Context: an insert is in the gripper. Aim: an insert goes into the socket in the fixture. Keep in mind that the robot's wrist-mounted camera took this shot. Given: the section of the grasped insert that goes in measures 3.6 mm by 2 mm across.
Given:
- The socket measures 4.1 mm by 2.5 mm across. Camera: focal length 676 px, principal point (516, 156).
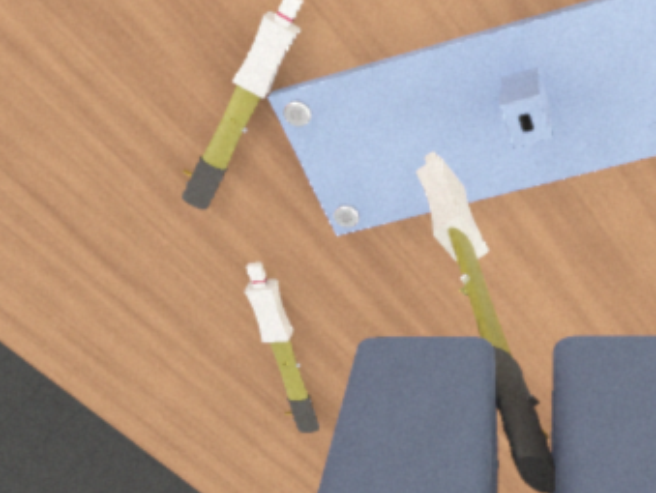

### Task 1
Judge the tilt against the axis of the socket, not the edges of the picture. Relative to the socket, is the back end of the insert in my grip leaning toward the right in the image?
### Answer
Yes

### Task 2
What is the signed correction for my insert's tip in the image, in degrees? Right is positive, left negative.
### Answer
15°

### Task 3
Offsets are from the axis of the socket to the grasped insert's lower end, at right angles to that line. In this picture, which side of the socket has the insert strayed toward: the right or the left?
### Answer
It has strayed toward the left.

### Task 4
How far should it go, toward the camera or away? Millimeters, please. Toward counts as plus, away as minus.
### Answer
-2.8 mm

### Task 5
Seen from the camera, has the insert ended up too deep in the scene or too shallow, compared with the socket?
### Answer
Too shallow

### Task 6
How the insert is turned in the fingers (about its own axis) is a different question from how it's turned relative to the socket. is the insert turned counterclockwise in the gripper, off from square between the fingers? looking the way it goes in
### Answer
yes

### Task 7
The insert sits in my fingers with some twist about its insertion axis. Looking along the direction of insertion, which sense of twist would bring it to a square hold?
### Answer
Clockwise

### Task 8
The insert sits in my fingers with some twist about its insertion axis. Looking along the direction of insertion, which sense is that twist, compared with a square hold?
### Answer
Counterclockwise
